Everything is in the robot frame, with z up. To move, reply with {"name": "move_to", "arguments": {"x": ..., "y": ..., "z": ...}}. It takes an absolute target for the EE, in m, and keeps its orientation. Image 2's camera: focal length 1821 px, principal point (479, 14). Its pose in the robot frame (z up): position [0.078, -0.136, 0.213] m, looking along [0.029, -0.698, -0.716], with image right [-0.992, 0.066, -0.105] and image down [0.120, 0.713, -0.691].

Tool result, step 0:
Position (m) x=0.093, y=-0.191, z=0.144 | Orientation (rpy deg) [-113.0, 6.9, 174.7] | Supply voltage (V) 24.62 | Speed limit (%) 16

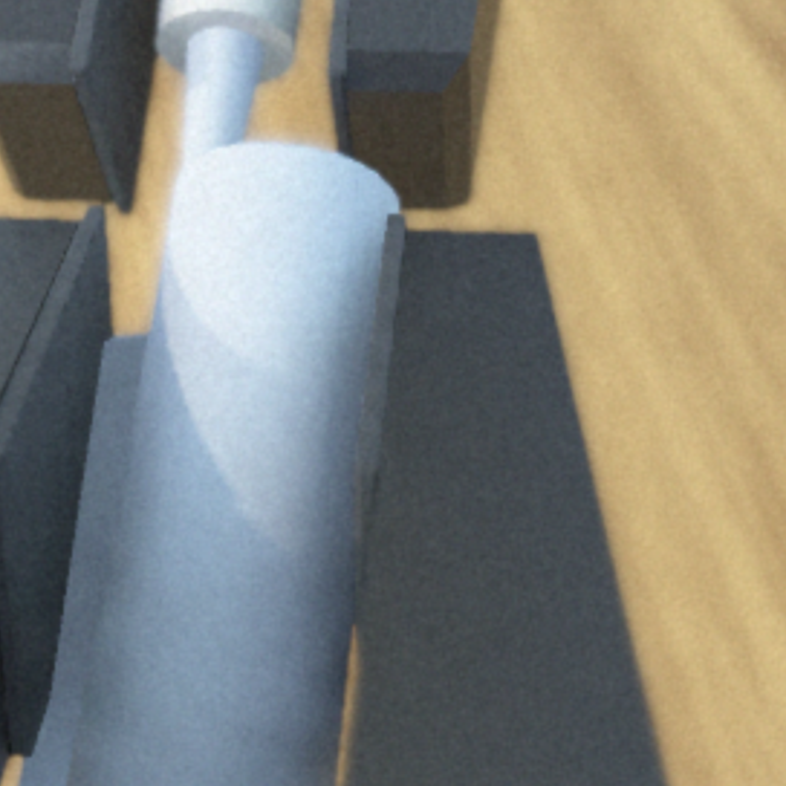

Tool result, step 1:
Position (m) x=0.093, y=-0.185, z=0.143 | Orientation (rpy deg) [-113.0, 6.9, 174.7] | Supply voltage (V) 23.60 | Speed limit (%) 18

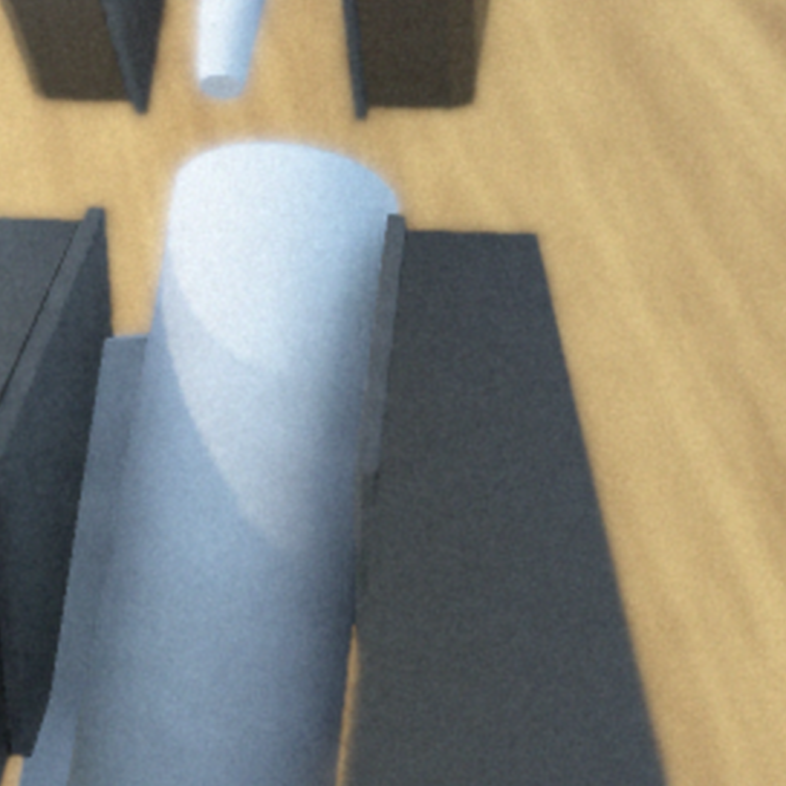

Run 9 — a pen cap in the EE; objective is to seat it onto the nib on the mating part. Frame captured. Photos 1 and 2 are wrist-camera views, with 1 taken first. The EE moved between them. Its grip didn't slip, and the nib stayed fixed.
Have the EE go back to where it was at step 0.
{"name": "move_to", "arguments": {"x": 0.093, "y": -0.191, "z": 0.144}}
